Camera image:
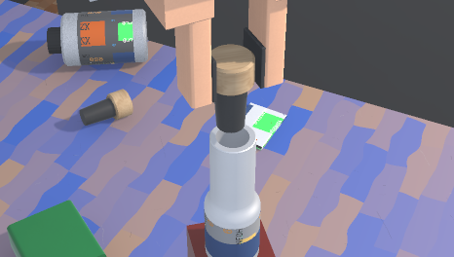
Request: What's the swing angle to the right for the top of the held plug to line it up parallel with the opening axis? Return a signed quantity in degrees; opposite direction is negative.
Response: 0
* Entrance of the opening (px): [232, 136]
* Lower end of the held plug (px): [230, 123]
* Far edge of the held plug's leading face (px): [230, 114]
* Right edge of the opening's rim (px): [249, 136]
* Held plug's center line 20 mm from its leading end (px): [230, 87]
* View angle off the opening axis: 48 degrees
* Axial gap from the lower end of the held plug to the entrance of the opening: 8 mm
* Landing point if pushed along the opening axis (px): [230, 137]
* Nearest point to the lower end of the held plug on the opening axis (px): [232, 123]
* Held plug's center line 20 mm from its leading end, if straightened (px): [230, 87]
